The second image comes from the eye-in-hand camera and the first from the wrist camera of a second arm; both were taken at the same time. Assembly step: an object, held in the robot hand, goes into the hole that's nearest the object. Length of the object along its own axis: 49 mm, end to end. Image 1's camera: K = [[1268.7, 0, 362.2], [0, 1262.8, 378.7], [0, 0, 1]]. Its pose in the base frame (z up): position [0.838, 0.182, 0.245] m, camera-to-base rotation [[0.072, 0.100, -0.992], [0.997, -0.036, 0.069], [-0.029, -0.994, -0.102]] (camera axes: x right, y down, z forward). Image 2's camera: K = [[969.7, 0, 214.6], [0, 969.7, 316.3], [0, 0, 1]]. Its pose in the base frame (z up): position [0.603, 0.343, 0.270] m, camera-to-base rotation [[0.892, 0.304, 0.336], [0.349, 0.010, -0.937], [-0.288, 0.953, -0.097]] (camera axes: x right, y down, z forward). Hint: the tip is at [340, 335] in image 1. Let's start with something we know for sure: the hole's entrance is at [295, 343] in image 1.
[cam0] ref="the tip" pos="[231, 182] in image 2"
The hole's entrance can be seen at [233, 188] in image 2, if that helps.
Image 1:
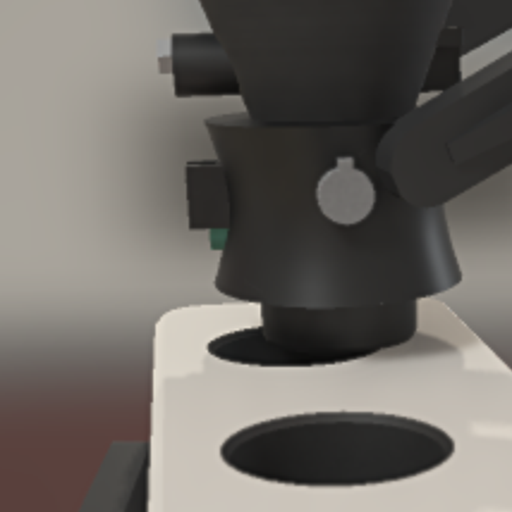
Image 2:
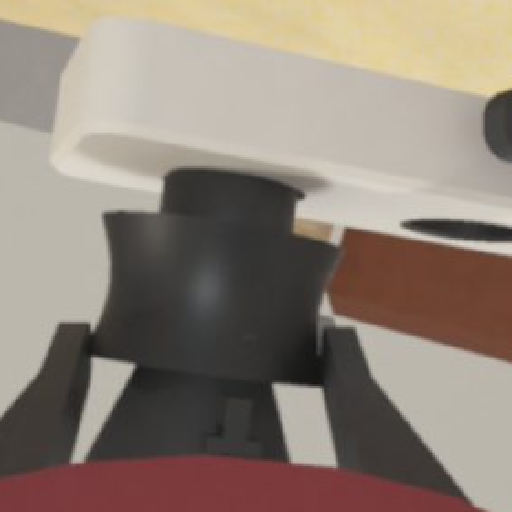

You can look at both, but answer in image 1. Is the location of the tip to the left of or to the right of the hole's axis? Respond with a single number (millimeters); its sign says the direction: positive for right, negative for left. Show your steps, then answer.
Tip at [340, 335], hole at [295, 343]
Gap along the axis ≈ 0.3 mm
Pushed straight in, it lands at [340, 337]
Its miss has a component of 44.7 px right
Scale that way ≈ 6.89 px/mm
Offset = 44.7 / 6.89 = 6.5 mm
Answer: 6.5
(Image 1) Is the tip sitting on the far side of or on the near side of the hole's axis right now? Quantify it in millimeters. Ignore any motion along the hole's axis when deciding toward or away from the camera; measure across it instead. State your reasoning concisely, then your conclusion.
Image 1: tip at [340, 335], hole at [295, 343]
Image 2: tip at [231, 182], hole at [233, 188]
Let g be the gap along the axis, d the offset away from image 1's camera, and s the offset to the right in image 1
s ≈ 6.5 mm
In image 1 it looks 1.1 mm out along the axis: 0.97 g + 0.24 d = 1.1
In image 2 it looks -0.5 mm across the axis (right is positive): -0.92 d + 0.38 s = -0.5
Solving: g = 0.3 mm, d = 3.2 mm
Answer: 3.2 mm to the far side
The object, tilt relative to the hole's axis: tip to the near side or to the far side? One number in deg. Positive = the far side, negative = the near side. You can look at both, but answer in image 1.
0
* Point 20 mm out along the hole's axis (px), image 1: [291, 205]
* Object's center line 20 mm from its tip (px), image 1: [335, 199]
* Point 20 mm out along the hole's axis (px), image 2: [218, 301]
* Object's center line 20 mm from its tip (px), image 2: [214, 300]
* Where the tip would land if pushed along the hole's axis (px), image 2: [231, 180]
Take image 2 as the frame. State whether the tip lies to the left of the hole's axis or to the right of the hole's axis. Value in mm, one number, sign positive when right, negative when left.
-0.5
